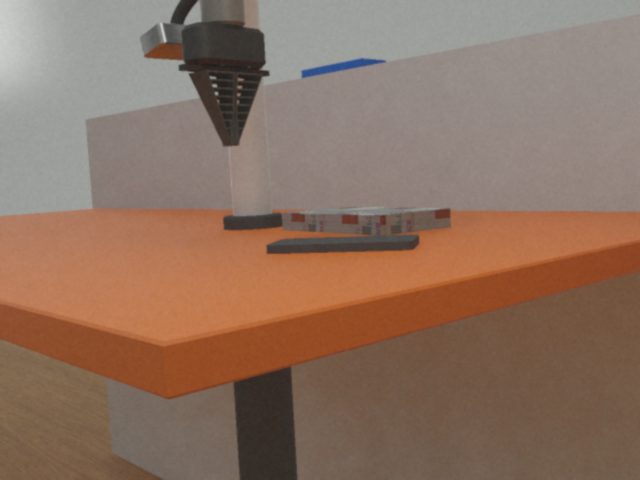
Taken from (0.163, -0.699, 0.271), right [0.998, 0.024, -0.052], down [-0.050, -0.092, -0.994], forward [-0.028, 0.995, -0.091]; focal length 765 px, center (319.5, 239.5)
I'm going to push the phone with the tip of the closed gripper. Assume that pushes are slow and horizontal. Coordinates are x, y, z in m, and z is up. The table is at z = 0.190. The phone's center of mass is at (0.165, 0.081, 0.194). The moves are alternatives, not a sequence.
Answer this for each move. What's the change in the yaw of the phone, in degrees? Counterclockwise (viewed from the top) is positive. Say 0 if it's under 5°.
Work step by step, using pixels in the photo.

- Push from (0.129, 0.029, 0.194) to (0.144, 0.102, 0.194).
Center of mass: (343, 244)
Path: (306, 251) to (323, 243)
Looking along the push, its line passes 0.025 m left of the center of mass.
Pushing on the left turns it clockwise.
Answer: -36

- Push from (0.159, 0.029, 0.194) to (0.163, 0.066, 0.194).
Center of mass: (343, 244)
Path: (337, 250) to (342, 246)
The line of the push goes through the center of mass.
That leaves almost no lever to turn it.
Answer: 0

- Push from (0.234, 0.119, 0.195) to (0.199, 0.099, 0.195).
Center of mass: (343, 244)
Path: (408, 237) to (375, 240)
Looking along the push, its line passes 0.001 m left of the center of mass.
The fingertip meets that side 49° from head-on, so it slides along it, and the force ends up left of the center of mass.
That turns it clockwise.
Answer: -13

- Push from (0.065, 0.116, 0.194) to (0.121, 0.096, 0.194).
Center of mass: (343, 244)
Path: (250, 245) to (302, 244)
The line of the push goes through the center of mass.
That leaves almost no lever to turn it.
Answer: 0

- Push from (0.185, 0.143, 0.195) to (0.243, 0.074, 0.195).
Center of mass: (343, 244)
Path: (361, 237) to (420, 240)
Looking along the push, its line passes 0.054 m left of the center of mass.
Pushing on the left turns it clockwise.
Answer: -18

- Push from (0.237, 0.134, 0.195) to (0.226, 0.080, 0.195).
Center of mass: (343, 244)
Path: (409, 235) to (403, 241)
Looking along the push, its line passes 0.060 m left of the center of mass.
Pushing on the left turns it clockwise.
Answer: -17

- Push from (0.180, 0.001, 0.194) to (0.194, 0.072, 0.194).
Center of mass: (343, 244)
Path: (360, 252) to (372, 243)
Looking along the push, its line passes 0.030 m right of the center of mass.
Pushing on the right turns it counterclockwise.
Answer: 24

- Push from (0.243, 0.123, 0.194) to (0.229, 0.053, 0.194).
Center of mass: (343, 244)
Path: (416, 237) to (408, 244)
Looking along the push, its line passes 0.068 m left of the center of mass.
Pushing on the left turns it clockwise.
Answer: -30
